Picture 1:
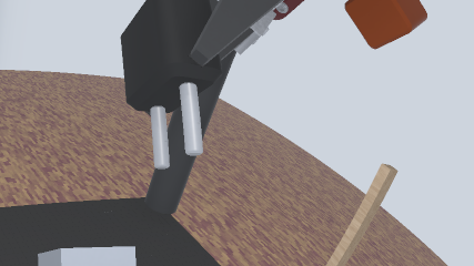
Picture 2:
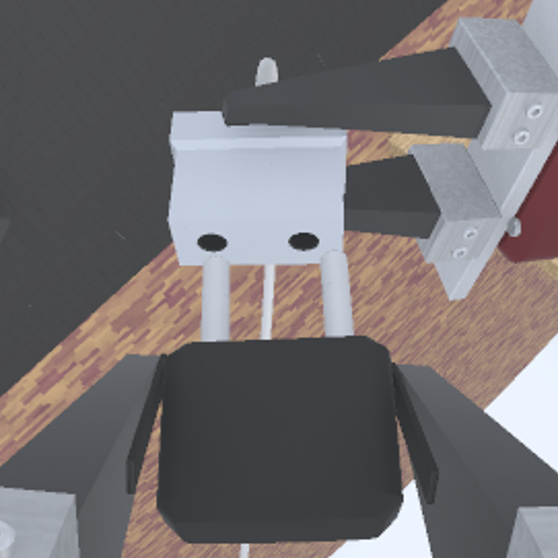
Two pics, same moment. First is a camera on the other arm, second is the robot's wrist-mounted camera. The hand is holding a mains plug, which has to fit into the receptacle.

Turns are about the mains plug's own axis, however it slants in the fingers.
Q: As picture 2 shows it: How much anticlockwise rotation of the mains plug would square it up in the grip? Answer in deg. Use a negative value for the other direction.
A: -5
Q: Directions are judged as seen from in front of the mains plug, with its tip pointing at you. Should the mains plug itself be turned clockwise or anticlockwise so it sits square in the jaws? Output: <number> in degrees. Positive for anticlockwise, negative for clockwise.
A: 5
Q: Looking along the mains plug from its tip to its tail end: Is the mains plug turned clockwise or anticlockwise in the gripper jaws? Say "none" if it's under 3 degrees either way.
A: Clockwise
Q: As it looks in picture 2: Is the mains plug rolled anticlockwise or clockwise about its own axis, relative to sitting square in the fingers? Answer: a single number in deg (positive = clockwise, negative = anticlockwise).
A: -5
